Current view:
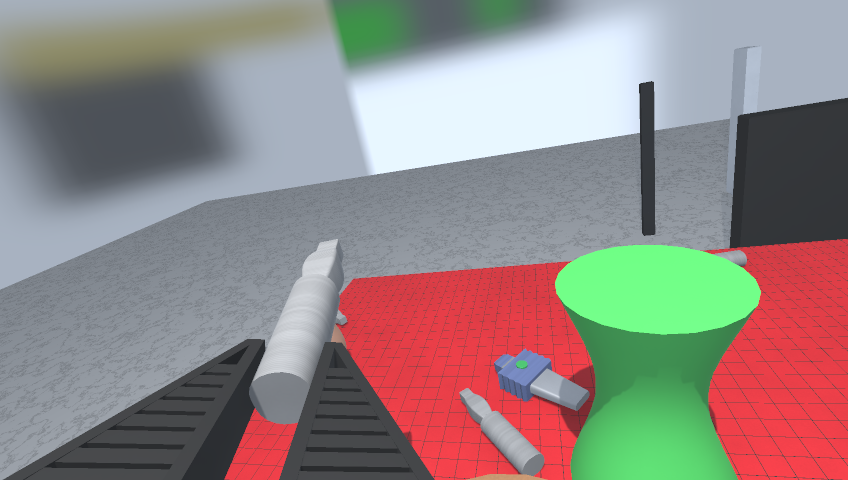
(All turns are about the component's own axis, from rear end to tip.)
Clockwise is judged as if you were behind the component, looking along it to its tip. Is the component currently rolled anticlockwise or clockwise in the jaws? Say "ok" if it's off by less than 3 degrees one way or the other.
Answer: Anticlockwise
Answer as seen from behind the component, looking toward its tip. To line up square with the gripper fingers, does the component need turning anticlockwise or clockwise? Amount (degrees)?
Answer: 16 degrees clockwise
